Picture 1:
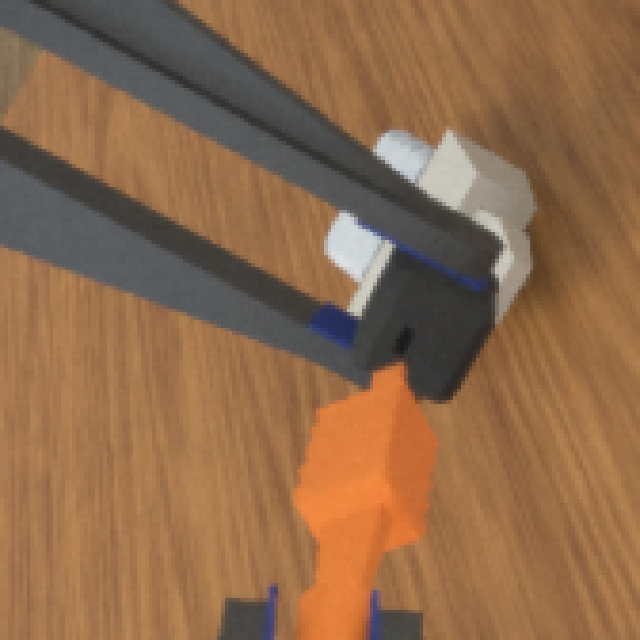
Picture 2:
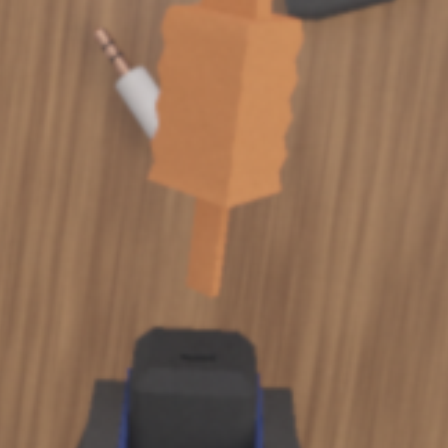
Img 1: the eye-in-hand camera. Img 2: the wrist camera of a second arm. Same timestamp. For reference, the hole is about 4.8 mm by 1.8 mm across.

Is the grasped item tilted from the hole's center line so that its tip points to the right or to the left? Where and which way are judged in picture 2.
left
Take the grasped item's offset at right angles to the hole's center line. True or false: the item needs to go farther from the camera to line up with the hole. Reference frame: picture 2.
True
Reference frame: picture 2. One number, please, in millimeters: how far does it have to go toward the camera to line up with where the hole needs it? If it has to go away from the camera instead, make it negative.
-1 mm
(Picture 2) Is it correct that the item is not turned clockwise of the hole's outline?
No
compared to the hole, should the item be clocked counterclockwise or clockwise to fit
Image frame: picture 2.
counterclockwise
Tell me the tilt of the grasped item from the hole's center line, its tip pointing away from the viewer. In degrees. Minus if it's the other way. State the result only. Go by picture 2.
-1
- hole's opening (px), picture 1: [404, 342]
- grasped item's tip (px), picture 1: [390, 371]
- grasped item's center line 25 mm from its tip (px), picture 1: [368, 472]
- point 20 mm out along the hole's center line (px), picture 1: [390, 408]
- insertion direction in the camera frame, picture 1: [0.16, -0.55, 0.82]
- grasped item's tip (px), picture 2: [202, 290]
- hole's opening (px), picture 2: [199, 356]
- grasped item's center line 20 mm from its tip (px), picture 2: [219, 142]
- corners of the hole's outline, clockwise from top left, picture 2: [182, 352], [216, 354], [217, 360], [182, 358]
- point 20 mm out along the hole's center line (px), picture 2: [206, 219]
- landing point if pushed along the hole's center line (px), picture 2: [198, 360]
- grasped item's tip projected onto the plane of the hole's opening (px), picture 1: [397, 338]
